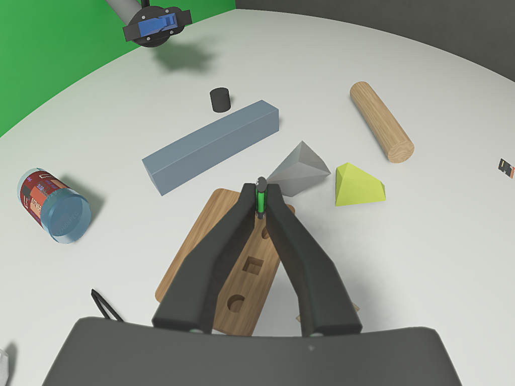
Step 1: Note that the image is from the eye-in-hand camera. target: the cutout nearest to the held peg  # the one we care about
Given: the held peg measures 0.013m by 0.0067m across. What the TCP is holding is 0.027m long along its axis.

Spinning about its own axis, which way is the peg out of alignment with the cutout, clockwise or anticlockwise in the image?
It's out anticlockwise.

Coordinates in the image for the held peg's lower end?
(260, 211)

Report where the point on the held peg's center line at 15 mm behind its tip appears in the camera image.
(261, 197)

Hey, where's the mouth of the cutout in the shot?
(267, 231)

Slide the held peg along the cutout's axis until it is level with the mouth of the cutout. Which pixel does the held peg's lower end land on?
(262, 230)

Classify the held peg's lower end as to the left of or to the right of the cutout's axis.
left

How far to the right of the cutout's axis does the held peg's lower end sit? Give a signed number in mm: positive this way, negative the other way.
-3

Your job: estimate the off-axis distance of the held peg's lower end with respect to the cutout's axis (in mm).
4
